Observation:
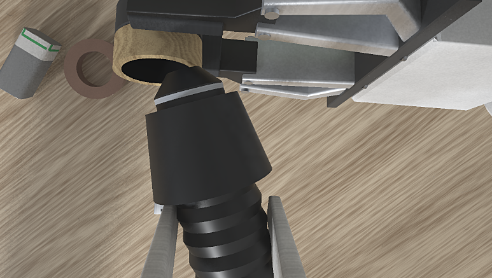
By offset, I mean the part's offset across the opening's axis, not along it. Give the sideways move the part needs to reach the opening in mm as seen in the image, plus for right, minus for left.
-9.5 mm

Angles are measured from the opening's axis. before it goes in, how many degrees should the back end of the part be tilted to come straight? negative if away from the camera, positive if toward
+14°

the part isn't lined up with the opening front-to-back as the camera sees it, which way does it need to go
back, away from the camera

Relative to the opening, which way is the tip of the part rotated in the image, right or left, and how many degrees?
Left, 17 degrees

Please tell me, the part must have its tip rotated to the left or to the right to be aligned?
To the right.
